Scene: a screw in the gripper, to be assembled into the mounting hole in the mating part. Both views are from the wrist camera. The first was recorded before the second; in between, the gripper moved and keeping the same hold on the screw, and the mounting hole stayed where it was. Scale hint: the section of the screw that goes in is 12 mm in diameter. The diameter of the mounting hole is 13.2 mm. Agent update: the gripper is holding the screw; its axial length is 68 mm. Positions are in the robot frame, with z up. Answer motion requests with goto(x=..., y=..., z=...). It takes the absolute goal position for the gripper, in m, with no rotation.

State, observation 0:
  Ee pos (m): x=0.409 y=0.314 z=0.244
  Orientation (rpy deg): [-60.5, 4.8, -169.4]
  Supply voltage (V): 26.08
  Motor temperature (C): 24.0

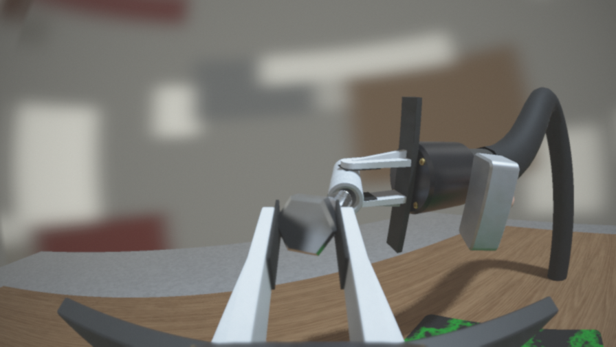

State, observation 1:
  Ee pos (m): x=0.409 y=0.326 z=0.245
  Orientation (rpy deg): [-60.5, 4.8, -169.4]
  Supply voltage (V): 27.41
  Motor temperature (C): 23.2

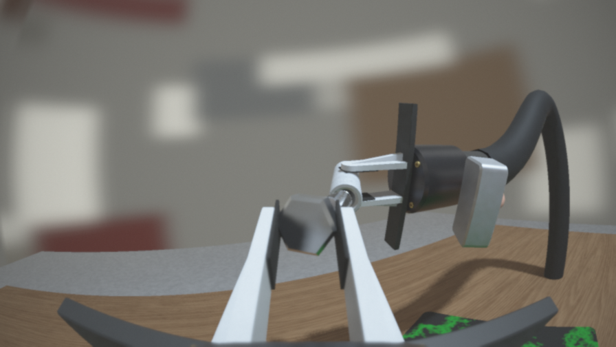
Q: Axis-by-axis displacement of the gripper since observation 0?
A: x=0.000 y=0.012 z=0.001
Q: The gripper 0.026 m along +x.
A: goto(x=0.435, y=0.326, z=0.245)
